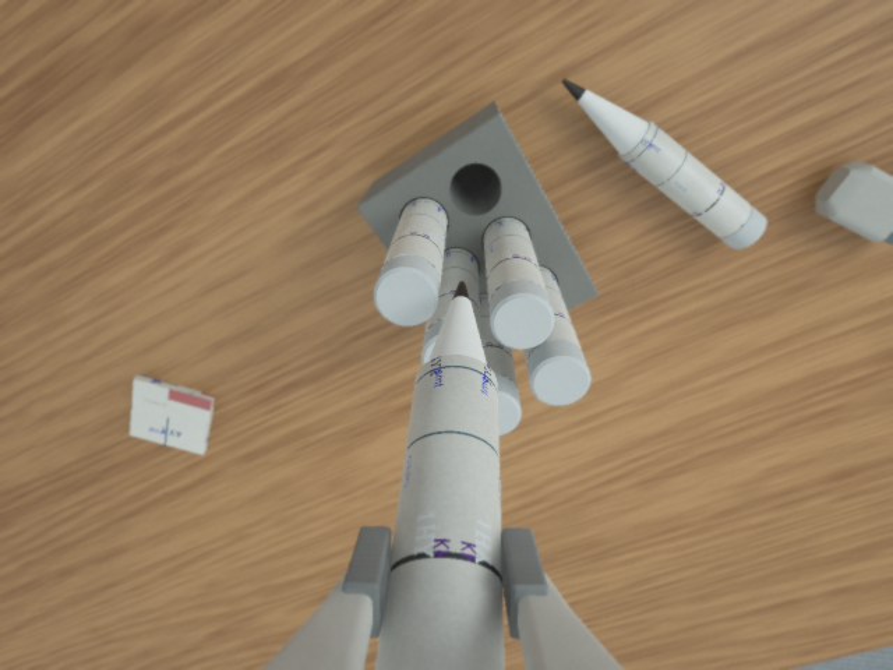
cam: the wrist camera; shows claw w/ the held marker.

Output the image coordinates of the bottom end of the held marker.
[462, 283]

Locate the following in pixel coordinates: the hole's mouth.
[475, 189]

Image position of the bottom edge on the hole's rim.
[475, 215]

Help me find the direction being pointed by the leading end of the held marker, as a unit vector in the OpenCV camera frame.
[0.05, -0.65, 0.76]

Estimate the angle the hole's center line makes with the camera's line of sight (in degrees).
14°

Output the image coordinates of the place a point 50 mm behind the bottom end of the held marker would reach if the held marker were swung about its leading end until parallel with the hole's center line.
[459, 382]

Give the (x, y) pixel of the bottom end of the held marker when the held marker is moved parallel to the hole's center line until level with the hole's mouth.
[463, 213]

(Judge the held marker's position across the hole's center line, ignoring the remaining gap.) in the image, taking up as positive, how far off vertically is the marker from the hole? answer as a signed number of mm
-9.3 mm

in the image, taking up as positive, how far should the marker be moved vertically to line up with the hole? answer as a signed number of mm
+9.3 mm

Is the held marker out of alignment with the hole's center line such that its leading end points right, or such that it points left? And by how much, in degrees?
right, 1°

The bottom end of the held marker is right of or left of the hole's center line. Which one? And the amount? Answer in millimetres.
left, 4.7 mm

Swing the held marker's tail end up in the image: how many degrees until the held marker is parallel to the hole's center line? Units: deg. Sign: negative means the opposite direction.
11

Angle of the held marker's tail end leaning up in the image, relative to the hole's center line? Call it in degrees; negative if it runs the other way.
-11

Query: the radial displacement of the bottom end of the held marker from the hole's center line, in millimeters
10.4 mm
